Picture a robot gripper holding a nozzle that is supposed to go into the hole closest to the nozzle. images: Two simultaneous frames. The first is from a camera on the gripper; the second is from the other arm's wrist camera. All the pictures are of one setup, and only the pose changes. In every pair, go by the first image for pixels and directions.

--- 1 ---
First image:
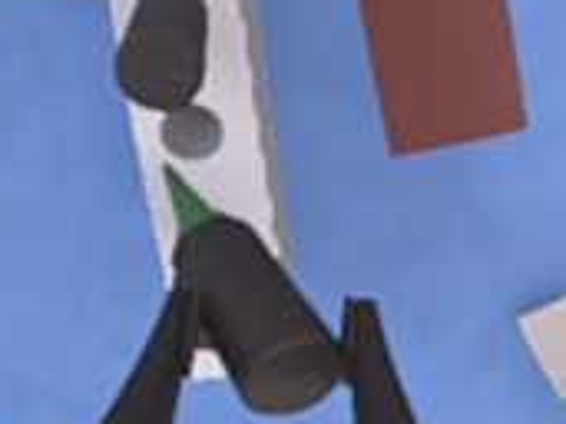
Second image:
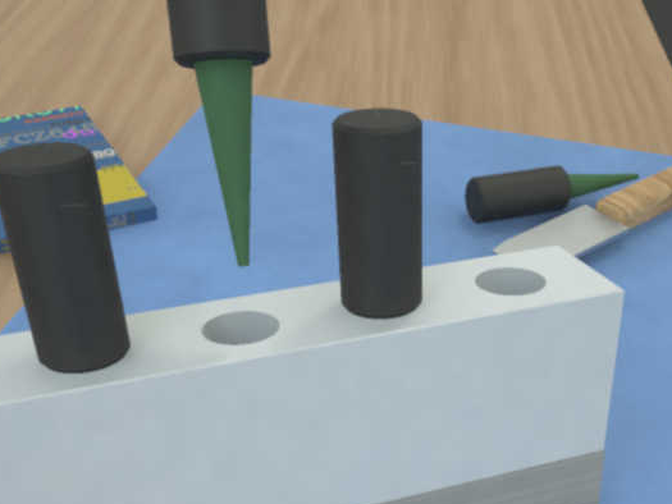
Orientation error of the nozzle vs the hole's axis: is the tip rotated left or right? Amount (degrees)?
18.0 degrees left
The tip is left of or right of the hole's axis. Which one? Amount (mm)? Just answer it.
5.6 mm left
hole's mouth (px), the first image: (191, 132)
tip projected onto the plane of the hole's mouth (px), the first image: (169, 138)

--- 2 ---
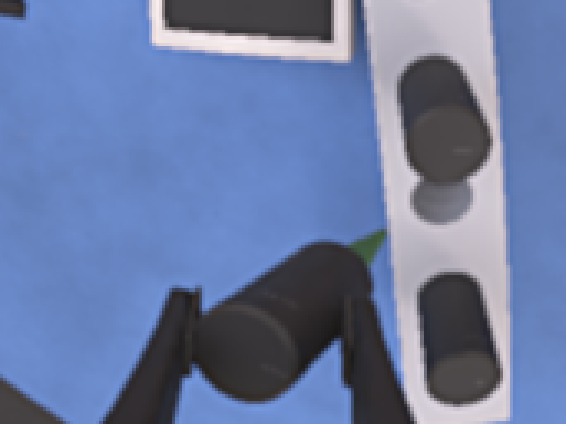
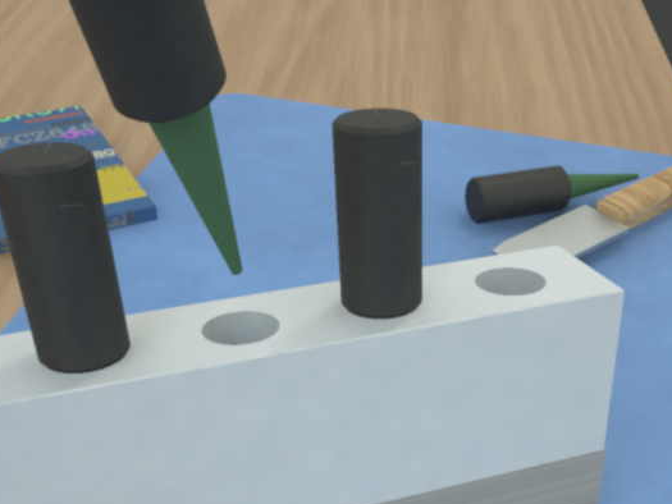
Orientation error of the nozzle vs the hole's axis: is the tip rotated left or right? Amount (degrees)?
15.5 degrees right
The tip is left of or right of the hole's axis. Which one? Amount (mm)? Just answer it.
16.3 mm left
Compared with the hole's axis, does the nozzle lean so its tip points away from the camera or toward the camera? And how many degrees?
14.8 degrees away
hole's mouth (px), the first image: (442, 198)
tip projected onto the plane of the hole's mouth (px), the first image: (382, 198)

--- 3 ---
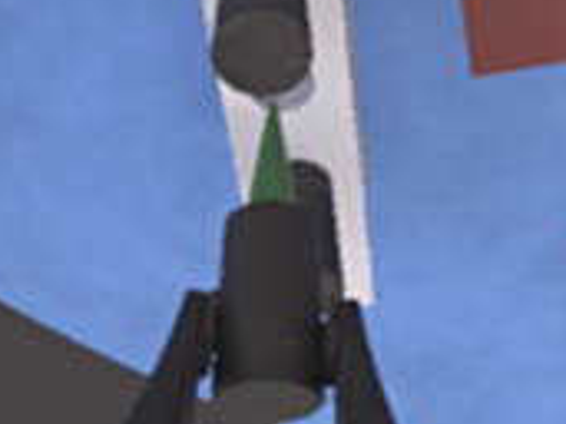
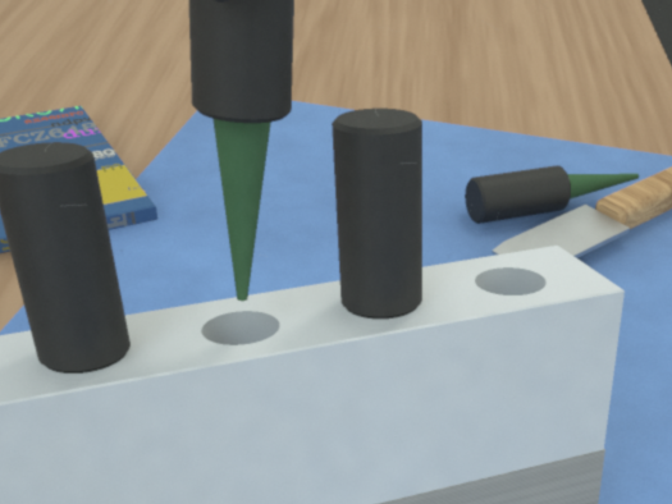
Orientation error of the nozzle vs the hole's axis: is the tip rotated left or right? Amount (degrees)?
1.3 degrees right
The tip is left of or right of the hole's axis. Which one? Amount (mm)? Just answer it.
2.0 mm left
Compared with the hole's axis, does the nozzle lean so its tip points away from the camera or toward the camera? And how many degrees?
5.9 degrees toward
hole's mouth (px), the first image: (281, 84)
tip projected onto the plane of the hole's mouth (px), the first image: (272, 87)
